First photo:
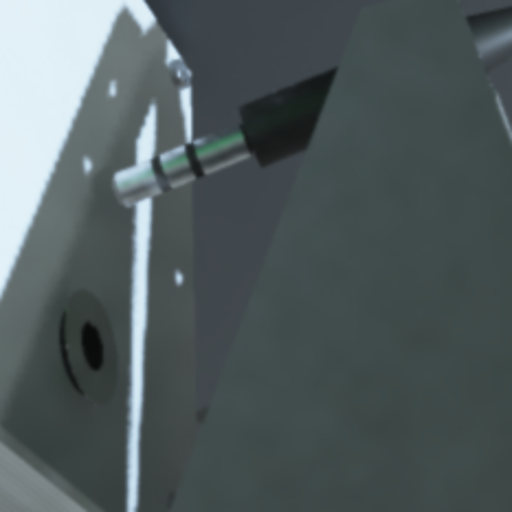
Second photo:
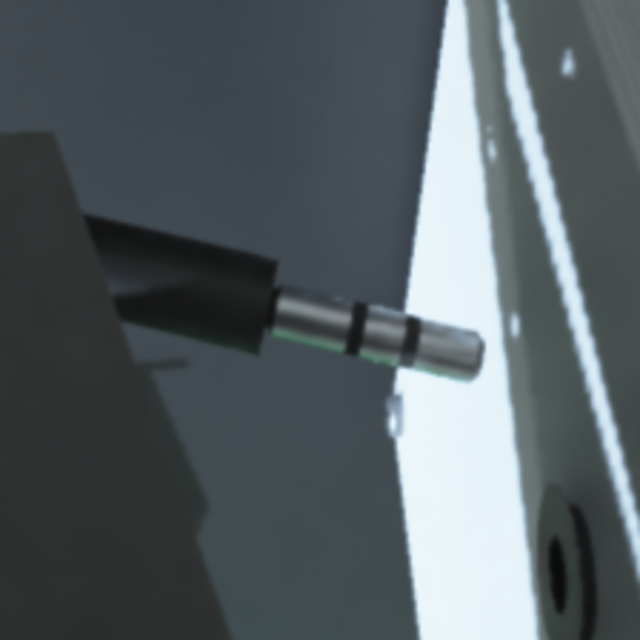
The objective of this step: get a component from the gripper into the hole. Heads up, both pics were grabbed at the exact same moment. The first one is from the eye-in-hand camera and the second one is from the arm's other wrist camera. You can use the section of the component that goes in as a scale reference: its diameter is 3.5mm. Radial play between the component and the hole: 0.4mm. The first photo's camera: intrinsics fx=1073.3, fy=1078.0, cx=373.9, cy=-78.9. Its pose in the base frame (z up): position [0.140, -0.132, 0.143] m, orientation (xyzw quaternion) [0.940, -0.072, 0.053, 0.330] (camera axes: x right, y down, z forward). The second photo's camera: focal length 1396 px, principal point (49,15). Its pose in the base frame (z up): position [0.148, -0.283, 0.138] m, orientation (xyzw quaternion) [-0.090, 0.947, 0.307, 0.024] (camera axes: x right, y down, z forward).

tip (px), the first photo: (116,191)
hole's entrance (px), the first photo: (92,346)
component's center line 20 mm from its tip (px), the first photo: (305,114)
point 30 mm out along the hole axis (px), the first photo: (415,242)
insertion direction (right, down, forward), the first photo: [-0.94, 0.33, 0.08]
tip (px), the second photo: (481,359)
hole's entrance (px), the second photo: (558,574)
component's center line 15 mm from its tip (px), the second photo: (254,303)
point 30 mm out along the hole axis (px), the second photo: (26,543)
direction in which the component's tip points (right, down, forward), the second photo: [0.96, 0.20, -0.20]
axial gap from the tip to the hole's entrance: 1.8 mm
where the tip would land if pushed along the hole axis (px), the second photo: (510,360)
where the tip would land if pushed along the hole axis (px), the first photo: (99,197)
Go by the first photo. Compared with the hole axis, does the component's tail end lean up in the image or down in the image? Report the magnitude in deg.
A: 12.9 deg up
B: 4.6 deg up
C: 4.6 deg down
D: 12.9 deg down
B
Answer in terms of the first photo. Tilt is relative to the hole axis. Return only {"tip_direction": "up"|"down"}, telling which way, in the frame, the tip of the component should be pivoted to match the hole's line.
{"tip_direction": "up"}
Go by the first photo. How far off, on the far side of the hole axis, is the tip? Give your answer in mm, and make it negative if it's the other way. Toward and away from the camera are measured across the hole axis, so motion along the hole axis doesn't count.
9.5
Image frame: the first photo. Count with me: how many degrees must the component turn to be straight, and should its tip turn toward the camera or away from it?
11.0 degrees, away from the camera.
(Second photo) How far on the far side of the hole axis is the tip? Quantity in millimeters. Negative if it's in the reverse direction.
9.9
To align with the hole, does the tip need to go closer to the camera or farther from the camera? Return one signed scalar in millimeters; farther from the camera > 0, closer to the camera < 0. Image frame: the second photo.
-9.9
